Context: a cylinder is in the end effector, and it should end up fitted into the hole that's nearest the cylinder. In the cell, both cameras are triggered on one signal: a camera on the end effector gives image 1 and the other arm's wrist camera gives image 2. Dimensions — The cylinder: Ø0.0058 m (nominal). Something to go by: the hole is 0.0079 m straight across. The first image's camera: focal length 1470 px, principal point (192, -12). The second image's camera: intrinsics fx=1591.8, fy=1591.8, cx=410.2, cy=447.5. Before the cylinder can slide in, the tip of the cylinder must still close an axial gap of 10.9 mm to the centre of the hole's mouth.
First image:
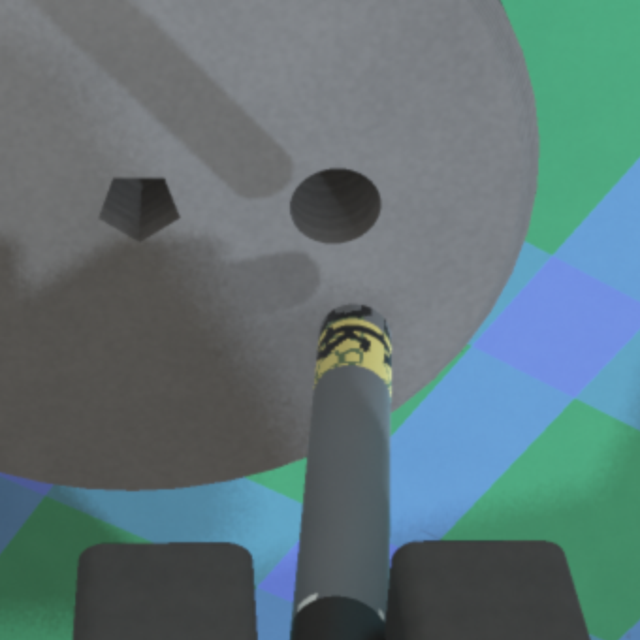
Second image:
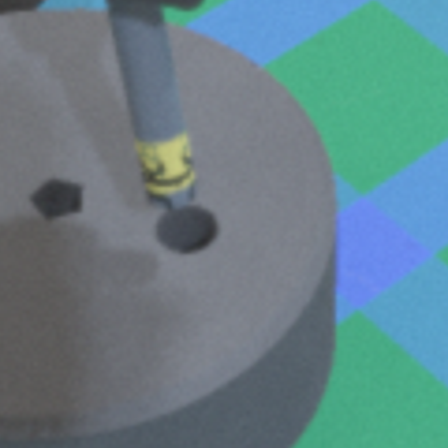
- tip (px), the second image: (172, 197)
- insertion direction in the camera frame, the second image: [-0.04, 0.55, 0.84]
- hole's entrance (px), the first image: (335, 206)
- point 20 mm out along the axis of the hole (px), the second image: (173, 111)
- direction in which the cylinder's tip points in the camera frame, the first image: [0.13, -0.30, 0.94]
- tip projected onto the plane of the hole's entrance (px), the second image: (180, 257)

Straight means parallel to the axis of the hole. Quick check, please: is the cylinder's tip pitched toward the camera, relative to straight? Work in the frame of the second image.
Yes

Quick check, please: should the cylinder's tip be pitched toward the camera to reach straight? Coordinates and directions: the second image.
No
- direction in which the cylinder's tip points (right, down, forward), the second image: [0.05, 0.69, 0.72]
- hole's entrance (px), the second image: (186, 228)
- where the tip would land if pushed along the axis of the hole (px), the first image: (341, 250)

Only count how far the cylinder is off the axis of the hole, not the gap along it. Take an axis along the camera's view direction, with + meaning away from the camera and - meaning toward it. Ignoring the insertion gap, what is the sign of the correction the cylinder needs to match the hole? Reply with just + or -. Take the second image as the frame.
+

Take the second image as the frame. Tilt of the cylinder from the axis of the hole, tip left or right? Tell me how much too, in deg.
right, 4°
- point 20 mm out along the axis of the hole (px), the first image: (361, 365)
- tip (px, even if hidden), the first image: (355, 332)
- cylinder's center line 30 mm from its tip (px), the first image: (342, 588)
